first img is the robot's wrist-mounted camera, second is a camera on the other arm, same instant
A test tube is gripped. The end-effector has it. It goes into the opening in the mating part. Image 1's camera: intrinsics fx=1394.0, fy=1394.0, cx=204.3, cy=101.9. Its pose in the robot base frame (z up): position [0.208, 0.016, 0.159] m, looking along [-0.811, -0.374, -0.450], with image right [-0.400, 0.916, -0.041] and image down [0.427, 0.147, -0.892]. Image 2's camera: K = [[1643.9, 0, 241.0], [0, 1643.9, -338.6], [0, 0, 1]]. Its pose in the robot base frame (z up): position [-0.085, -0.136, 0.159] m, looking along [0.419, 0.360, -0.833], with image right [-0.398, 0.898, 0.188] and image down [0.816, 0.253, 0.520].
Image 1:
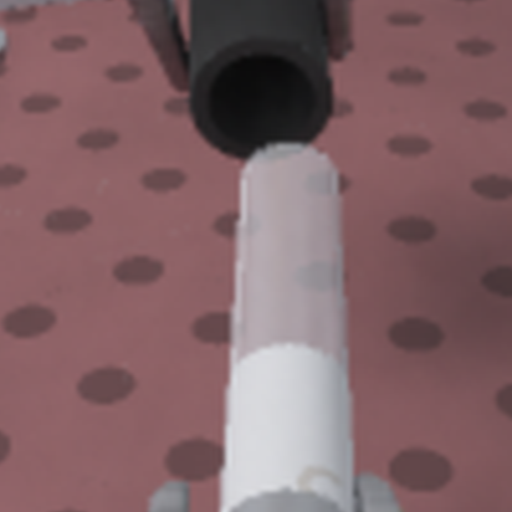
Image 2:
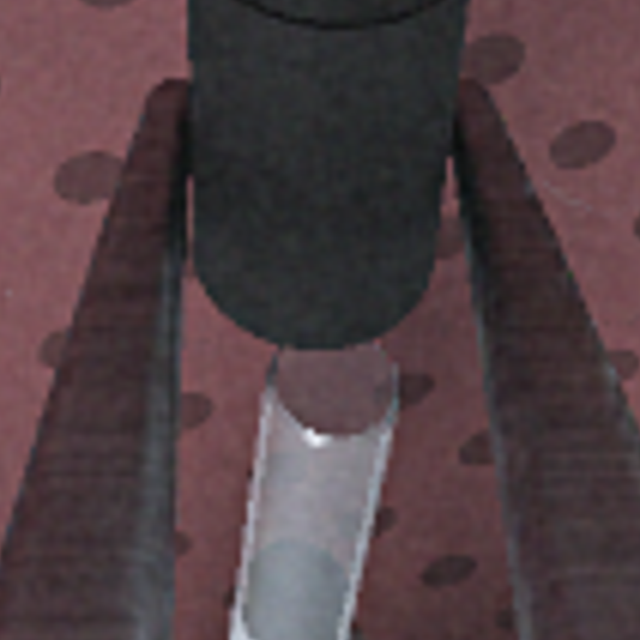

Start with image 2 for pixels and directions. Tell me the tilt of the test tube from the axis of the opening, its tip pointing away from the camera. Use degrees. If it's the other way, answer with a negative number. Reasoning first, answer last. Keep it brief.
Tip at (334, 379)
50 mm back along its center line: (291, 619)
If it were straight, that would be at (314, 616)
The difference has a component of 6.1 px nearer to the camera
At about 8.62 px/mm, that's 6.1 / 8.62 = 0.7 mm
Its tail end leans asin(0.7 / 50) = 1° that way, so its tip points further from the camera
=> 1

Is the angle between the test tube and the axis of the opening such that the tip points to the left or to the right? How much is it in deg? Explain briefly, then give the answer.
Tip at (334, 379)
50 mm back along its center line: (291, 619)
If it were straight, that would be at (314, 616)
The difference has a component of 23.0 px to the left
At about 8.3 px/mm, that's 23.0 / 8.3 = 2.8 mm
Its tail end leans asin(2.8 / 50) = 3° that way, so its tip points to the right
=> 3° right
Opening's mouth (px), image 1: (261, 101)
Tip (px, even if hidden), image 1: (290, 180)
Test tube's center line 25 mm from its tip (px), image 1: (289, 285)
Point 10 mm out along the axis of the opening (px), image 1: (263, 133)
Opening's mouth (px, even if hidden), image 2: (312, 241)
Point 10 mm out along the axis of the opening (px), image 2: (308, 304)
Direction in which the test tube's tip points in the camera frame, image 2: [0.07, -0.82, -0.56]
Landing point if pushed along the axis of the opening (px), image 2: (346, 237)
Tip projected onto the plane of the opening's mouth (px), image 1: (281, 100)
